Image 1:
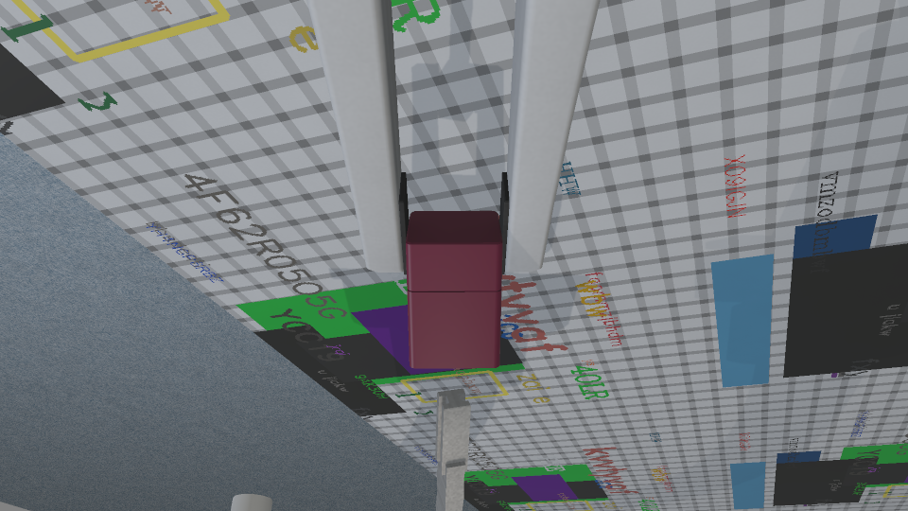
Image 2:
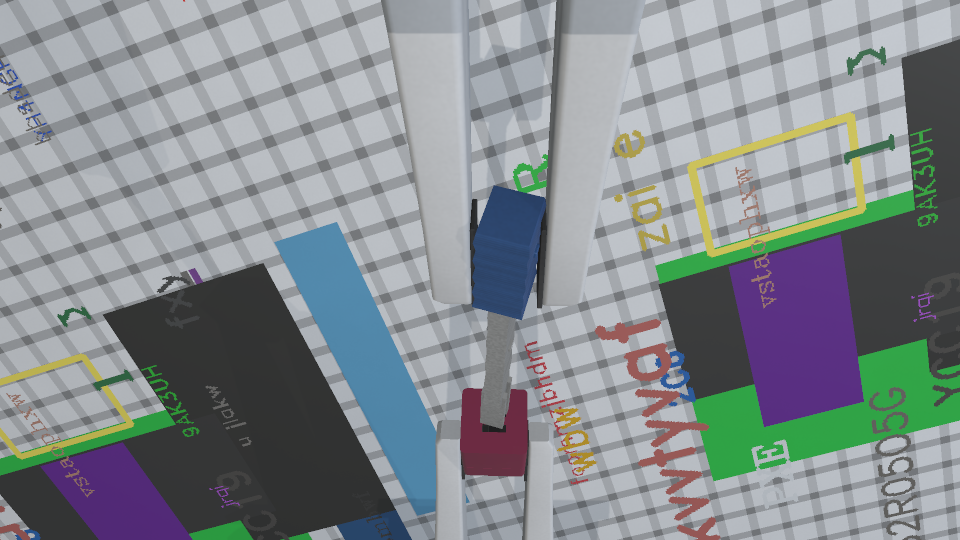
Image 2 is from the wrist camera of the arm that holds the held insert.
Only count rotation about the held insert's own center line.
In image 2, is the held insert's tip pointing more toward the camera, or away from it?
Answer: away
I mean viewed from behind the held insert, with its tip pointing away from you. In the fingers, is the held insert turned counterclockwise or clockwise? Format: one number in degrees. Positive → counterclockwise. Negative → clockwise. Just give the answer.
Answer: -15
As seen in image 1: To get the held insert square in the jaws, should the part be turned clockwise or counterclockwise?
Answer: clockwise
